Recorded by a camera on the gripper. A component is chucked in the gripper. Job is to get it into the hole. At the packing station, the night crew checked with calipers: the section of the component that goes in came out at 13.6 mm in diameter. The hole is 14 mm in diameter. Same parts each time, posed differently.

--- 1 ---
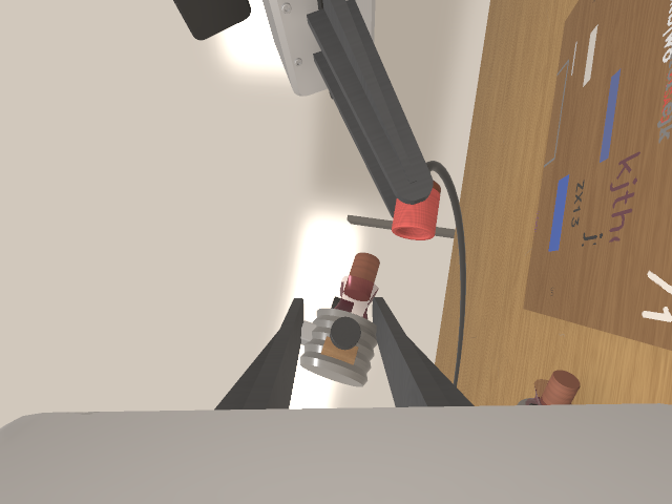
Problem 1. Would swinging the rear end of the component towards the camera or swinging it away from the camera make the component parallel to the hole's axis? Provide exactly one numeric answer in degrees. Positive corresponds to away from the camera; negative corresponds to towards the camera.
14
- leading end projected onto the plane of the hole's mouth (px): (370, 243)
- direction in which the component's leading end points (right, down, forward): [0.31, -0.85, 0.44]
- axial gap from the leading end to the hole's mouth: 8 mm

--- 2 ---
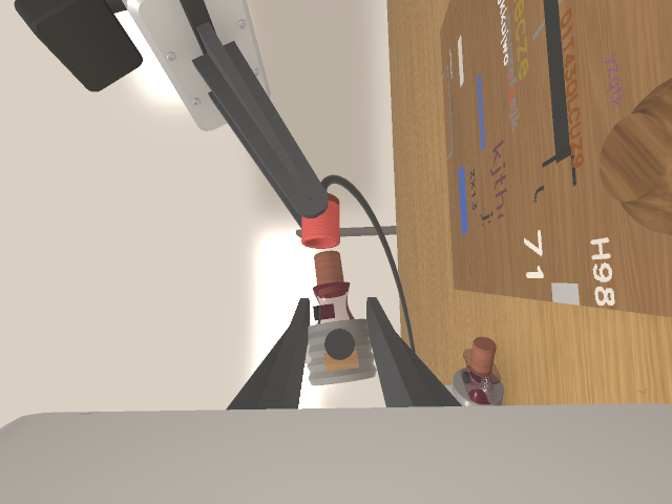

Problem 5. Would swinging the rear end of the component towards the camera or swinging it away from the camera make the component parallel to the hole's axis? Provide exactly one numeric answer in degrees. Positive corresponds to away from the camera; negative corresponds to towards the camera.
2
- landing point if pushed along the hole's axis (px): (326, 247)
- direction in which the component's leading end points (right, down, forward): [-0.13, -0.95, 0.30]
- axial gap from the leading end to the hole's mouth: 4 mm

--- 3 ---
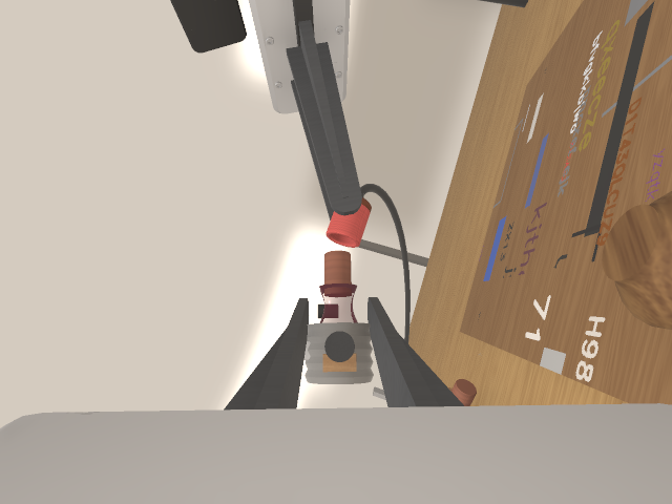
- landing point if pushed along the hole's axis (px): (343, 237)
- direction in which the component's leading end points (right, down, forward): [-0.01, -0.96, 0.27]
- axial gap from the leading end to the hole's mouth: 10 mm

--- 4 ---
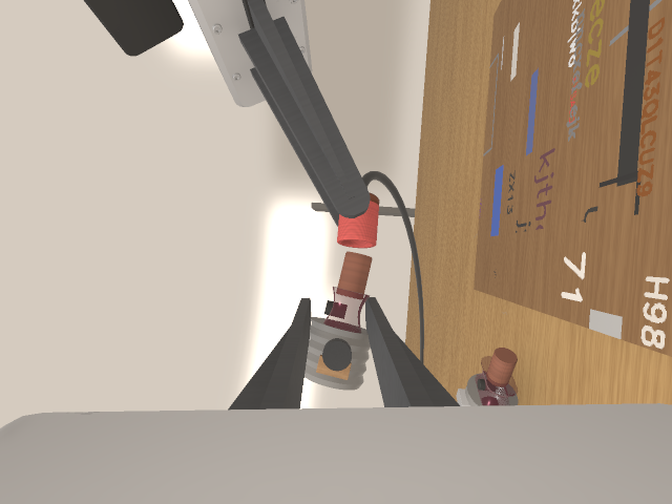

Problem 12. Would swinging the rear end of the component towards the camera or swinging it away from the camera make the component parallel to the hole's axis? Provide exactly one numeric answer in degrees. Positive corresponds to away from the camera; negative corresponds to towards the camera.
-6
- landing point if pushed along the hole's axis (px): (359, 246)
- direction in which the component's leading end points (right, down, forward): [0.24, -0.97, 0.09]
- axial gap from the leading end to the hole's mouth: 4 mm
